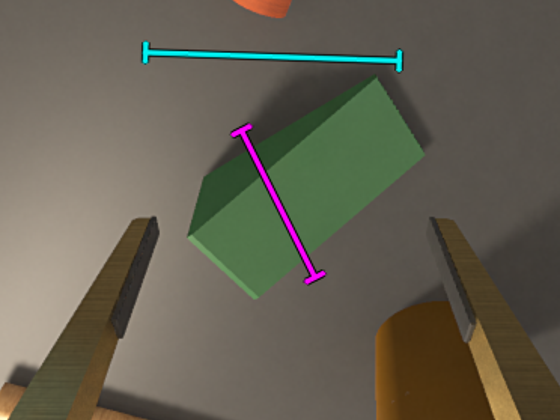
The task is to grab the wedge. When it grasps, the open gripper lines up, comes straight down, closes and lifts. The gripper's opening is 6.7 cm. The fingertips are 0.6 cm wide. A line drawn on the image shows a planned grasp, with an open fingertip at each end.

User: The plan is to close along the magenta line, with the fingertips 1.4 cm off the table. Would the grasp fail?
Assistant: No.
